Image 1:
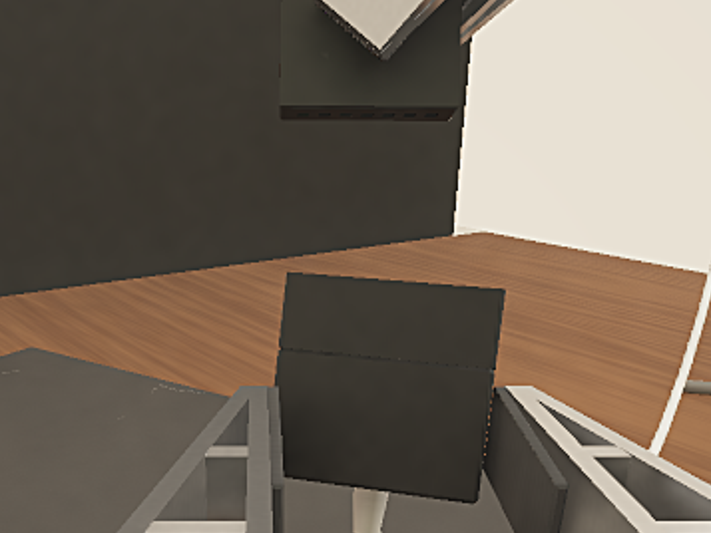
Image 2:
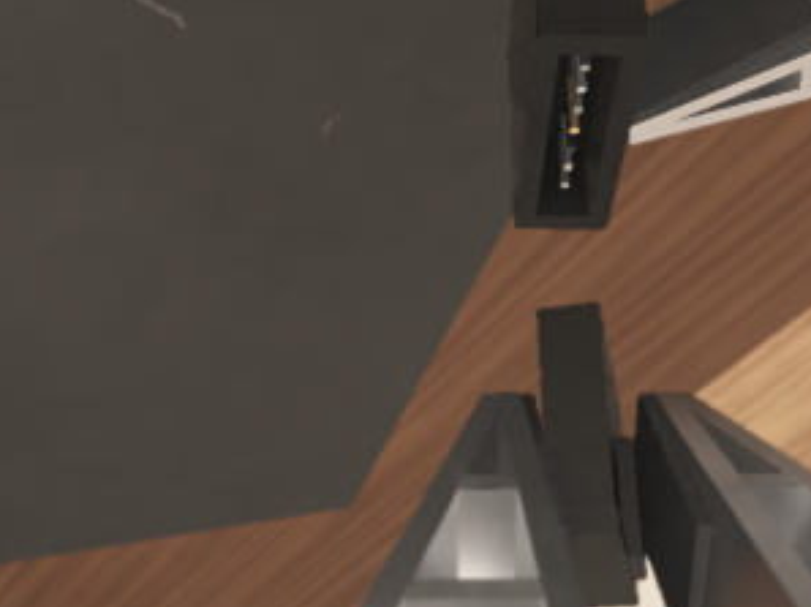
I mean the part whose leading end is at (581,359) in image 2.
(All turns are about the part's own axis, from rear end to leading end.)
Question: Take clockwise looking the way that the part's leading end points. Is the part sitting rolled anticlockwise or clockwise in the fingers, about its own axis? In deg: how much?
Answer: 13.9° anticlockwise

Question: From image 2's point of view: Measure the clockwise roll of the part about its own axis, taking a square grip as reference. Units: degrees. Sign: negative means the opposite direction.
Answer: -13.9

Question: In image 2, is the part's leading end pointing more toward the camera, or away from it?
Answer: away
